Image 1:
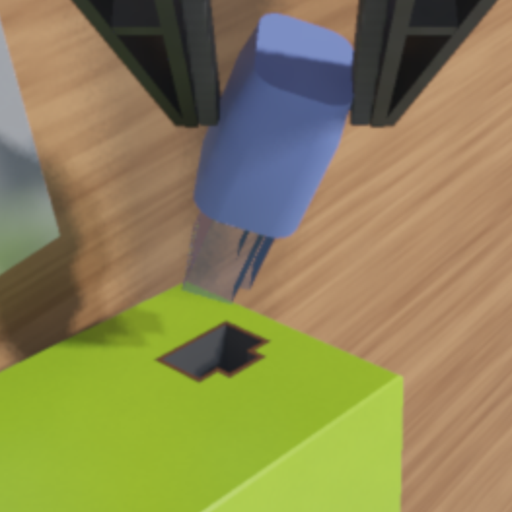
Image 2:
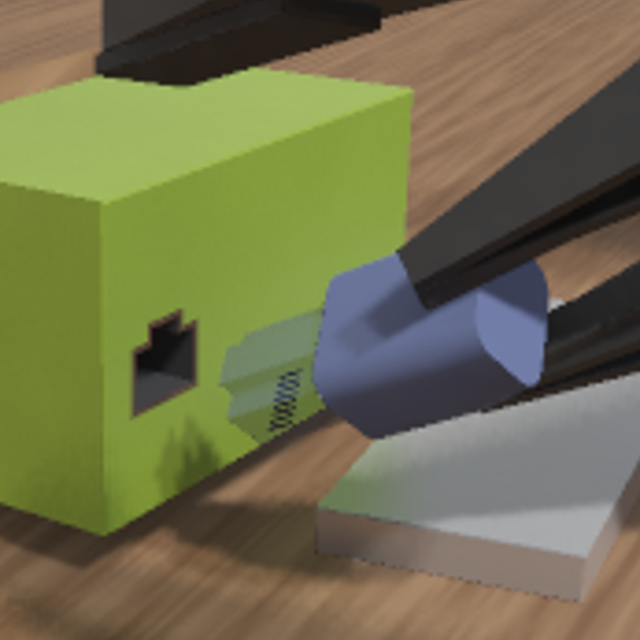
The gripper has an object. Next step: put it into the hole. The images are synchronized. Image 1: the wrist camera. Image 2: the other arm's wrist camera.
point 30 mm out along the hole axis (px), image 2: (386, 423)
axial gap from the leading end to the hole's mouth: 12.5 mm
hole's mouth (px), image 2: (164, 368)
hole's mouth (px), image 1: (213, 350)
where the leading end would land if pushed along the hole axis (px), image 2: (164, 368)

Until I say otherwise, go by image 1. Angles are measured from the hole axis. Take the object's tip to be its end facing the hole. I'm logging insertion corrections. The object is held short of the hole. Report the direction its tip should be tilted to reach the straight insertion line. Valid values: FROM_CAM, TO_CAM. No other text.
TO_CAM

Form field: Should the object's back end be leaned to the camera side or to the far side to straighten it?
The back end should be leaned 20° to the far side.

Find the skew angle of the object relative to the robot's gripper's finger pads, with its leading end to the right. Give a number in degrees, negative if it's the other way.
-20

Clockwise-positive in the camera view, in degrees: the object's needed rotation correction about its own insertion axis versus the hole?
42°

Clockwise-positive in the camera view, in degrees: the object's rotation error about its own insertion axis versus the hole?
-42°
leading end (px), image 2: (252, 390)

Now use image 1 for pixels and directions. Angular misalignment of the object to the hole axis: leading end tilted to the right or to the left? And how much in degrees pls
left, 19°
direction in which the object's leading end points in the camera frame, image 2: [-0.69, 0.21, 0.69]
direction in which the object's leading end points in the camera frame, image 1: [-0.34, 0.75, 0.56]
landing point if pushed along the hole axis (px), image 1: (213, 350)
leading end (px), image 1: (210, 266)
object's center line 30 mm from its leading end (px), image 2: (467, 321)
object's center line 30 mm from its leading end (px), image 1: (288, 95)
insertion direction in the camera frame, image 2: [-0.80, -0.23, 0.56]
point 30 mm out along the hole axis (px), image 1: (205, 142)
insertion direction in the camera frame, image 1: [0.01, 0.95, 0.31]

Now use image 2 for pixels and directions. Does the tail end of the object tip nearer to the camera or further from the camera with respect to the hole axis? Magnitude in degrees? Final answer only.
nearer, 13°
